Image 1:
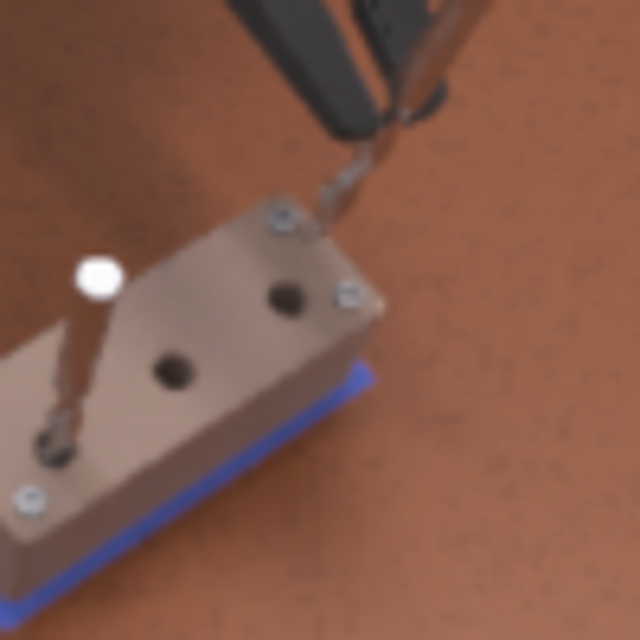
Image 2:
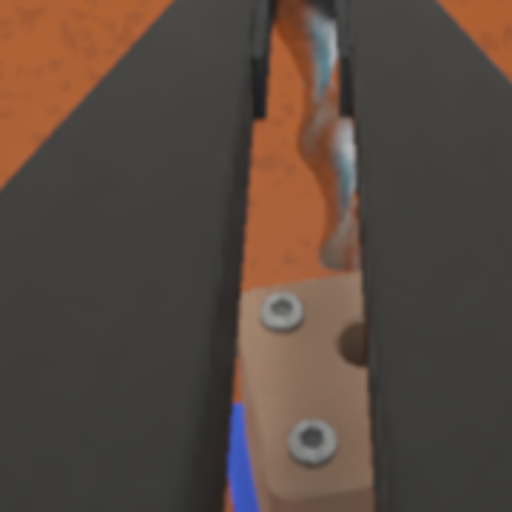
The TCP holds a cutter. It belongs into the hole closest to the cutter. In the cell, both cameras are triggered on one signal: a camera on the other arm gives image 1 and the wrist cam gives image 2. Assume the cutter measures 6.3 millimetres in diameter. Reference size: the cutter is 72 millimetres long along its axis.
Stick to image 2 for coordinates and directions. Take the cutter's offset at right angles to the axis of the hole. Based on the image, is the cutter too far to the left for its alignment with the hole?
Yes
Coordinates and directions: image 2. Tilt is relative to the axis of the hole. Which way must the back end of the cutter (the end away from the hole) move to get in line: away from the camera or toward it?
Toward it
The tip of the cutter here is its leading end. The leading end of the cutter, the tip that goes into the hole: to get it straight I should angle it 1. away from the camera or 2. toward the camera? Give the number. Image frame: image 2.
1
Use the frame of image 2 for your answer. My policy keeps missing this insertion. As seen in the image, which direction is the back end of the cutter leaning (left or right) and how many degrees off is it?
Left, 6.7 degrees
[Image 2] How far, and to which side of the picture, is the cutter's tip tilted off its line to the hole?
6.7° to the right
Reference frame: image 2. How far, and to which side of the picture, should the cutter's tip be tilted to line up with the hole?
6.7° to the left
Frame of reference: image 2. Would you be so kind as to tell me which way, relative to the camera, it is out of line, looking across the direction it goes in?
Toward the camera
